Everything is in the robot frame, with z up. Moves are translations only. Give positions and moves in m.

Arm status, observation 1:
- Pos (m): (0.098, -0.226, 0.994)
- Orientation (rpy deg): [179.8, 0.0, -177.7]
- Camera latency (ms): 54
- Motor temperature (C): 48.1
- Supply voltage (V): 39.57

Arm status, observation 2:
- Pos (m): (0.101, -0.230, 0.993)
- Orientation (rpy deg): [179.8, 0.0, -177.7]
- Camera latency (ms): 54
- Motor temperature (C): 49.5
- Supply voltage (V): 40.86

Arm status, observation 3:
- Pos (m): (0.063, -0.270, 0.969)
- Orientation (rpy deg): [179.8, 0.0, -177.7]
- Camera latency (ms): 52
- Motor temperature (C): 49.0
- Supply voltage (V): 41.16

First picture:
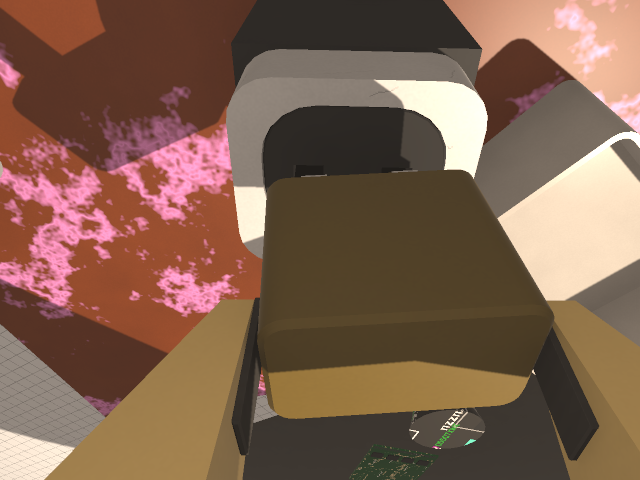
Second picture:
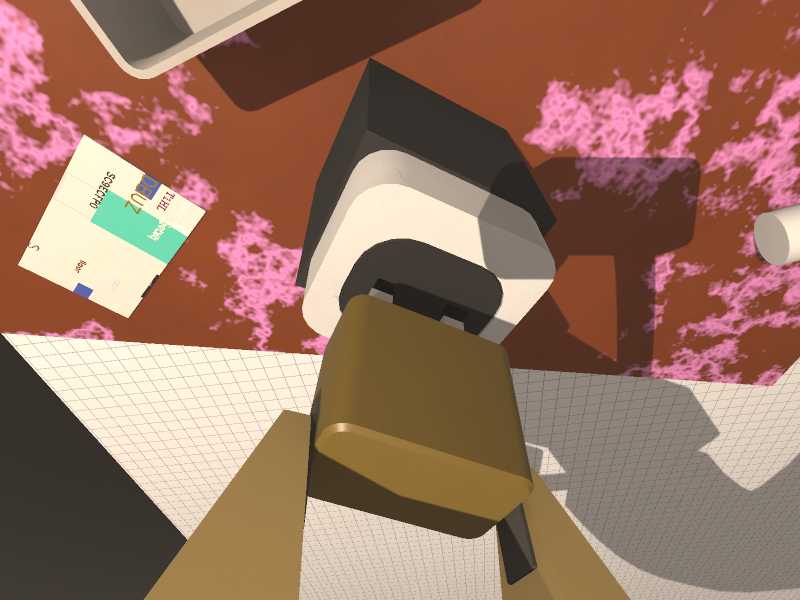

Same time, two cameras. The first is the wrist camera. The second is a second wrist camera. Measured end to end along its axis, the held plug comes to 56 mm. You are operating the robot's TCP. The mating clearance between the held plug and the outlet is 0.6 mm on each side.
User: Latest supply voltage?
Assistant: 41.16 V
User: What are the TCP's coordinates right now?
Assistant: (0.063, -0.270, 0.969)
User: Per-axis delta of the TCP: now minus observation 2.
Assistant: (-0.038, -0.040, -0.024)
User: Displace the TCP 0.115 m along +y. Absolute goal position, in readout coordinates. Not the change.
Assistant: (0.063, -0.155, 0.969)
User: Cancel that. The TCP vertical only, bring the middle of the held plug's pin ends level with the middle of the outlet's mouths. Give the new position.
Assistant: (0.063, -0.270, 0.966)
